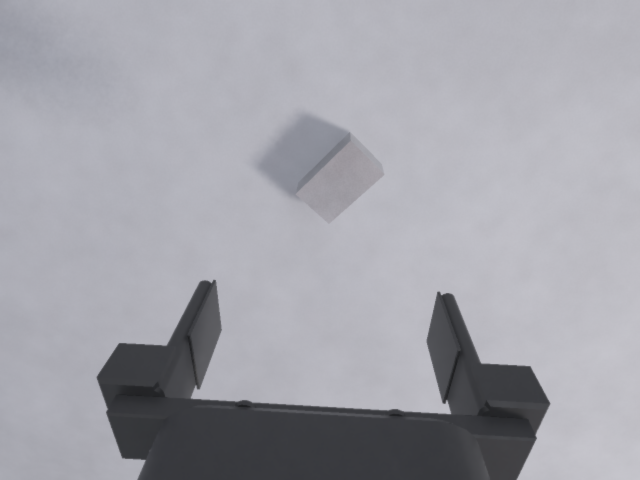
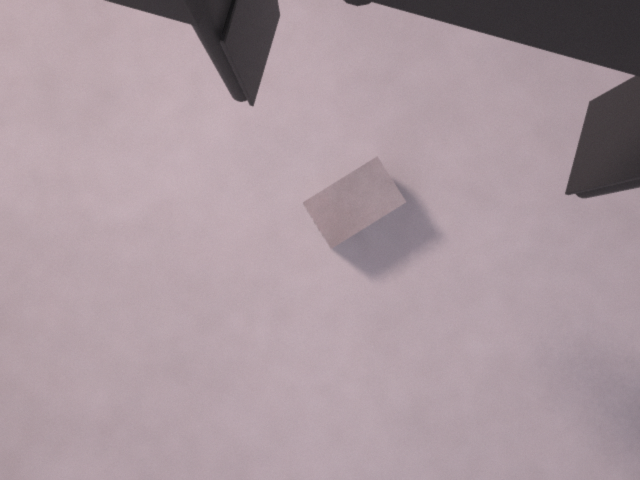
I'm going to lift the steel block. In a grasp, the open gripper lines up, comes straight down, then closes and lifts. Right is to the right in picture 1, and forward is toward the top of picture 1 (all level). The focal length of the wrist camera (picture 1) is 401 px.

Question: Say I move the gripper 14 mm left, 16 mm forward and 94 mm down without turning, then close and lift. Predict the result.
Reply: A finger hits the steel block on the way in.

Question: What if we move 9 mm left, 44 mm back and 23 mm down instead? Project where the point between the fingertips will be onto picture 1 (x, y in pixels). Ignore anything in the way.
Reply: (306, 353)

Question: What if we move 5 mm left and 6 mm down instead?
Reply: (312, 301)

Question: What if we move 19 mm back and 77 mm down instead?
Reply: (329, 247)

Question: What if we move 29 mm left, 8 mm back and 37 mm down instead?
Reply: (261, 268)
